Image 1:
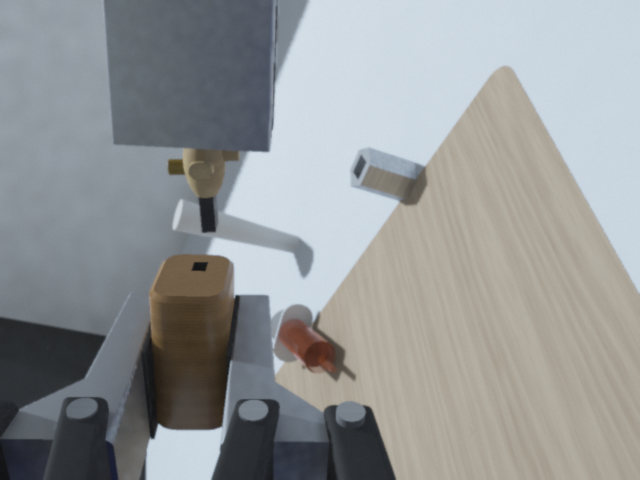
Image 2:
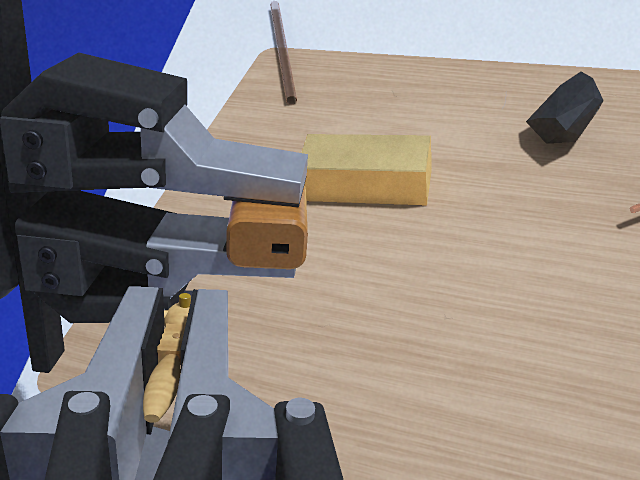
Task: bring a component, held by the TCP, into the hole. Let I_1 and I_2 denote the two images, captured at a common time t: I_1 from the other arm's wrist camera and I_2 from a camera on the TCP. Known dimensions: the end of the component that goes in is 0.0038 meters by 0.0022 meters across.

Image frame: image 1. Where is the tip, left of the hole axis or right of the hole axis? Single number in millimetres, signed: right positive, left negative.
+2.0
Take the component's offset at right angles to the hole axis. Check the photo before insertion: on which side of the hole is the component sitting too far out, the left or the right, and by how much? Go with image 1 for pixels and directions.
The right, 2.0 mm
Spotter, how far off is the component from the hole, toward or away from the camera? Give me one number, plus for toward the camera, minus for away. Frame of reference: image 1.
+20.2 mm
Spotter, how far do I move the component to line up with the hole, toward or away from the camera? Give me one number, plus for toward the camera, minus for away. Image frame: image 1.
-20.2 mm
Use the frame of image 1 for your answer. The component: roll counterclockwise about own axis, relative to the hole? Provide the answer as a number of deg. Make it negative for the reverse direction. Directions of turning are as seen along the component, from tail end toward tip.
0
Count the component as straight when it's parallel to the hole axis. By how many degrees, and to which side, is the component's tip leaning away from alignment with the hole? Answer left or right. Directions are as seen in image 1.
3 degrees, right
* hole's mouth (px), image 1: (199,266)
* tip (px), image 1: (210,228)
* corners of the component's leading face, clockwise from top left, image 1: (204,223), (218,223), (216,232), (201,233)
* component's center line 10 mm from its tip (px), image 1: (205,167)
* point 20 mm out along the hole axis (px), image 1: (196,166)
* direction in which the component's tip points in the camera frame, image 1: [0.02, 0.91, 0.41]
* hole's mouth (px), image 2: (280,248)
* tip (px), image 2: (192,294)
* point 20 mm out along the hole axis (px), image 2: (278,291)
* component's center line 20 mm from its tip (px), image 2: (176,342)
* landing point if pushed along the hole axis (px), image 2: (200,261)
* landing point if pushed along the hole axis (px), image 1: (212,316)
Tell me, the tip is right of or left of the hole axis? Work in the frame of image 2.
left
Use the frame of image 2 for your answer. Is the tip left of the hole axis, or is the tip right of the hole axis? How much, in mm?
19.2 mm left
